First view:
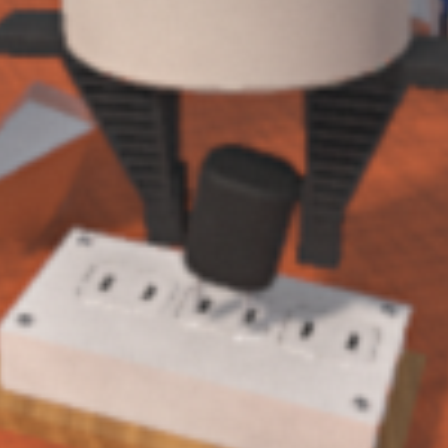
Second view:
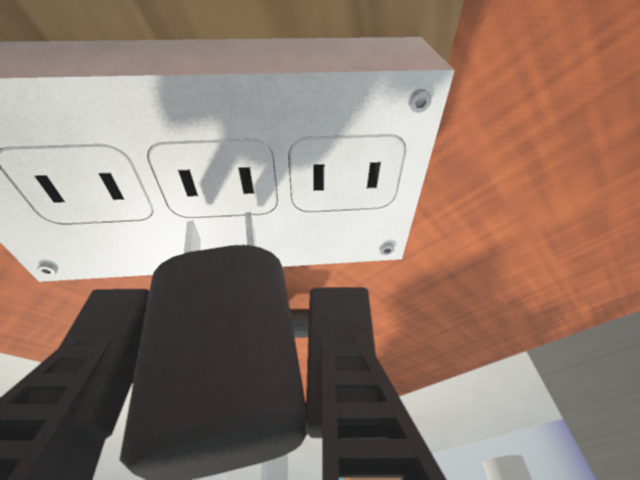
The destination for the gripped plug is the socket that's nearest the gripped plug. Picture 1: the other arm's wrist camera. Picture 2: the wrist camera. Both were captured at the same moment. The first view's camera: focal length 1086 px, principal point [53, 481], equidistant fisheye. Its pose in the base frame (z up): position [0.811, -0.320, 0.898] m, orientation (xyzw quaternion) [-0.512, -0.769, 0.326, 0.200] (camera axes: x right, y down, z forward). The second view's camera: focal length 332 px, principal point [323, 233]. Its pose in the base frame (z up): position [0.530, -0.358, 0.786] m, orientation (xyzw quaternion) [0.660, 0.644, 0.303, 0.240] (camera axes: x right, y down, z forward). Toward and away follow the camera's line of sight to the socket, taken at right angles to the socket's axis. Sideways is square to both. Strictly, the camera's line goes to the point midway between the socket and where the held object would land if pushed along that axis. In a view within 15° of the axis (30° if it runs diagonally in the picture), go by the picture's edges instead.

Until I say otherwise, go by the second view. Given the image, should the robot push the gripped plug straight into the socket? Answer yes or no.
No. Tilt the gripped plug's back end 7° left, pivoting on its tip. Move the gripped plug 3 mm left and 8 mm toward the camera. Then slide it straight in.
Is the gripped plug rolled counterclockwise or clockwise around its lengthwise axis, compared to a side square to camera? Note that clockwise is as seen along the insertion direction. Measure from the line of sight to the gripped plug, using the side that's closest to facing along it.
counterclockwise
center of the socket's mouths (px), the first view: [227, 311]
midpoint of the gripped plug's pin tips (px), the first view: [218, 315]
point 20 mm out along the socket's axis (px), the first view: [232, 249]
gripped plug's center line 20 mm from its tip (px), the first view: [232, 254]
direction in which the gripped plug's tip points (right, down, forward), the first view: [-0.08, 0.67, 0.74]
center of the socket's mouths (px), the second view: [217, 182]
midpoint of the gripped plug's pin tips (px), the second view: [222, 225]
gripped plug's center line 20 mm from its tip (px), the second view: [222, 296]
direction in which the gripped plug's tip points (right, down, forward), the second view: [-0.21, -0.70, 0.68]
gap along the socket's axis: 4 mm
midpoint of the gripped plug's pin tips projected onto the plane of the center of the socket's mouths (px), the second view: [224, 212]
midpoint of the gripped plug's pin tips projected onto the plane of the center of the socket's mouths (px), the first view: [217, 328]
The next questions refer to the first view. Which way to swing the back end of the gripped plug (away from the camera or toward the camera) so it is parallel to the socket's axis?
away
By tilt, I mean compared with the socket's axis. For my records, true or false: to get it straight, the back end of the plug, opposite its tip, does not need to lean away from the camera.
False
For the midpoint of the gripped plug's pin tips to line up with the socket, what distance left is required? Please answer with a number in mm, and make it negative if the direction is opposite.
-2
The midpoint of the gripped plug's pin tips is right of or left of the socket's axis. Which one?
left
